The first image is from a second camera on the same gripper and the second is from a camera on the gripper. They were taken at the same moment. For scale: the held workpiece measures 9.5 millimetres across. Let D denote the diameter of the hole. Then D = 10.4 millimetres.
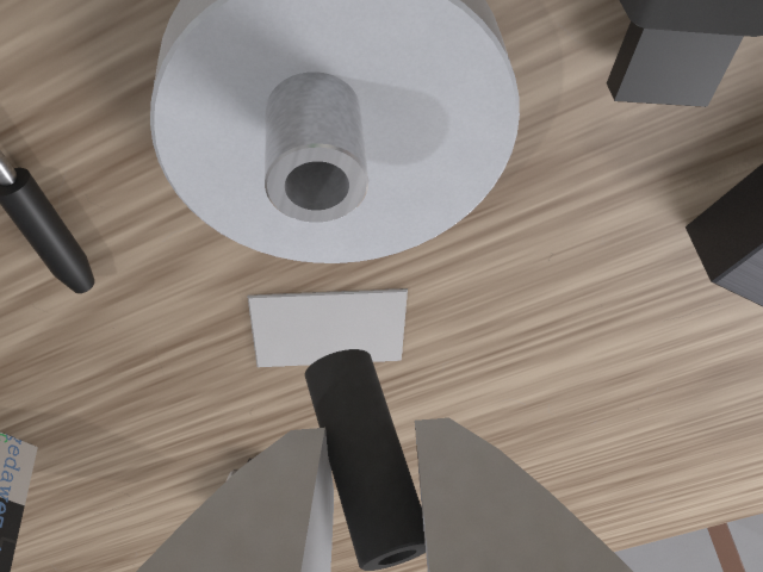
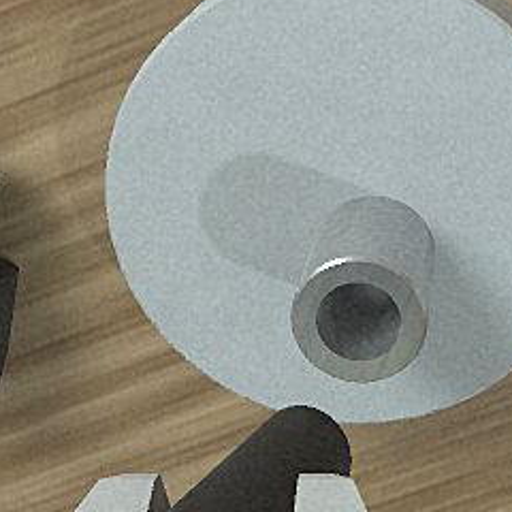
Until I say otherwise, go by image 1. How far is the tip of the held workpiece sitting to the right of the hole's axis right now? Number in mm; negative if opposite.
2

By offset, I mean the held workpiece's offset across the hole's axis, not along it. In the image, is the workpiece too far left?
No

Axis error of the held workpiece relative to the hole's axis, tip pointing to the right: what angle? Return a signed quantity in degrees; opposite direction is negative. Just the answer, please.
-13

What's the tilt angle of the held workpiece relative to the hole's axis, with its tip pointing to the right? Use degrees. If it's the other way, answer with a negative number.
-13

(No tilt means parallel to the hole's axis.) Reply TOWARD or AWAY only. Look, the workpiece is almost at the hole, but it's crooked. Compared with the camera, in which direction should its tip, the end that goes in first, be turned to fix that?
AWAY

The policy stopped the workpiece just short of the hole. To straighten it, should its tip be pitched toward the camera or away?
Its tip should be pitched away from the camera.

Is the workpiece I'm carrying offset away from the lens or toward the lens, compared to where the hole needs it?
It's offset away from the lens.

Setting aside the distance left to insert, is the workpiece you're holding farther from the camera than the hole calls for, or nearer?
Farther
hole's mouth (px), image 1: x=317, y=186
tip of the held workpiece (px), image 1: x=338, y=366
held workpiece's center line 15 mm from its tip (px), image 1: x=369, y=468
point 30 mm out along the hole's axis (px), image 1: x=324, y=332
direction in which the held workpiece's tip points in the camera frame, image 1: [-0.29, -0.83, 0.48]
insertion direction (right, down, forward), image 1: [-0.08, -0.75, 0.66]
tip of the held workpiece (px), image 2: x=303, y=455
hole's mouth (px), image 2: x=358, y=322
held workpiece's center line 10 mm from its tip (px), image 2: x=262, y=499
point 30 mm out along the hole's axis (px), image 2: x=323, y=470
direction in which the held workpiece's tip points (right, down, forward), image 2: [0.24, -0.02, 0.97]
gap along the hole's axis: 33 mm
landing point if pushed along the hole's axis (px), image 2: x=347, y=293
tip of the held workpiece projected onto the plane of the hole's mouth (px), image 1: x=328, y=202
